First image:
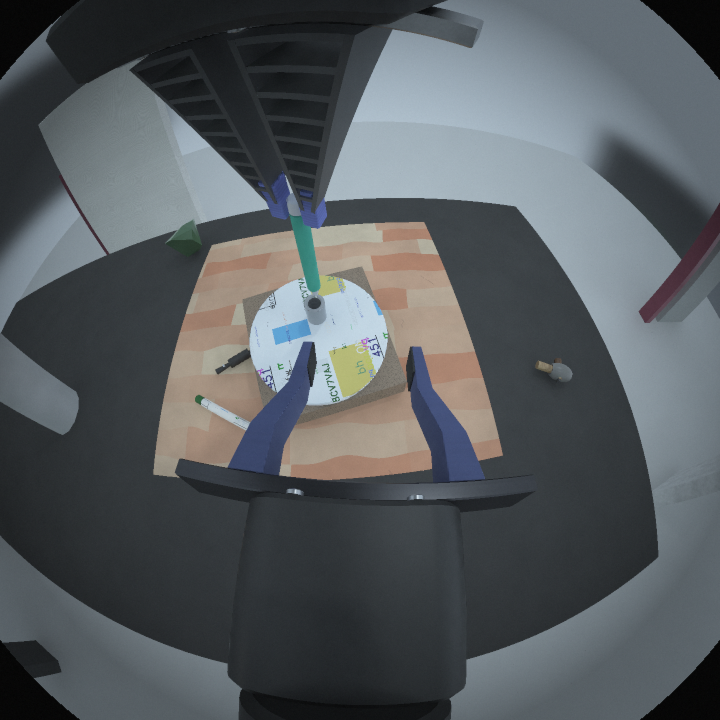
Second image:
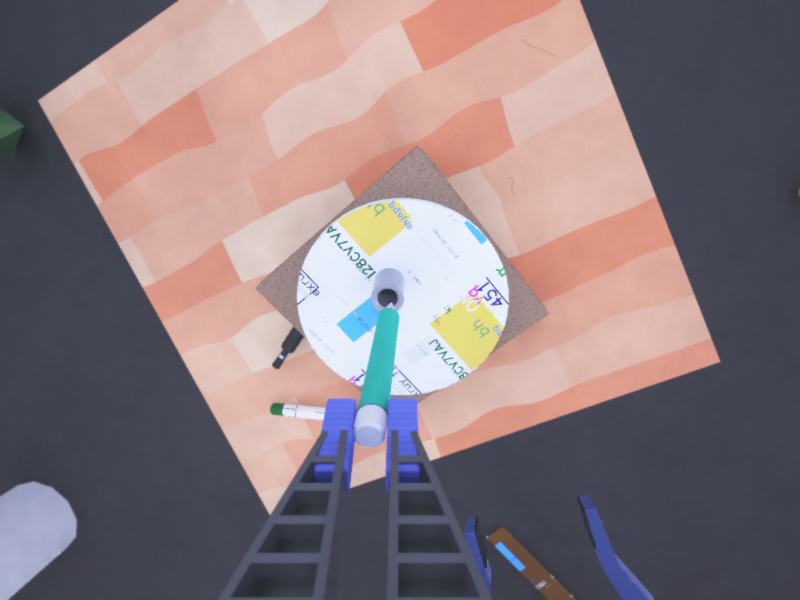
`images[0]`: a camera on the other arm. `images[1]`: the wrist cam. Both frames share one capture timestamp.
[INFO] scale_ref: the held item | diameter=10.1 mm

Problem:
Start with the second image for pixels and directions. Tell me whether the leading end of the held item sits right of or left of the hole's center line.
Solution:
Right

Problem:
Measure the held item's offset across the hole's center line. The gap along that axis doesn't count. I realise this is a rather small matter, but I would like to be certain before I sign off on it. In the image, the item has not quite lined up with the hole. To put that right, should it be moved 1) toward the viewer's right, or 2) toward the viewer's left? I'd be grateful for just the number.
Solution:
2

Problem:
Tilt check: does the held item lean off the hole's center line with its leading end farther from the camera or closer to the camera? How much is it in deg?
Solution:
0°

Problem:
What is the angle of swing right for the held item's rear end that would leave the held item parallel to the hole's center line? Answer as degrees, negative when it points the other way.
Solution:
+1

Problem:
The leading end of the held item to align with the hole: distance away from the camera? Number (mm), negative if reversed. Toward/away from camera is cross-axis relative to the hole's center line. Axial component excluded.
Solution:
+1.3

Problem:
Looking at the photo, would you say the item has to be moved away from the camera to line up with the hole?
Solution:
Yes
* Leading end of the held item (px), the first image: (316, 297)
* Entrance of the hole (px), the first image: (314, 302)
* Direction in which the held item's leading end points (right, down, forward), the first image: [-0.03, 0.31, 0.95]
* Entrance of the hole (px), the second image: (387, 299)
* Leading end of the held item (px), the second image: (391, 303)
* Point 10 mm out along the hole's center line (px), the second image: (386, 306)
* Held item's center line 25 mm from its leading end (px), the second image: (387, 325)
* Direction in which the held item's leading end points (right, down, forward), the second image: [0.05, -0.39, 0.92]
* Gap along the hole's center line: 8.4 mm
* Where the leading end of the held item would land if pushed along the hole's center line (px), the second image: (391, 297)
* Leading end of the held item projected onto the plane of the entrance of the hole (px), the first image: (317, 302)
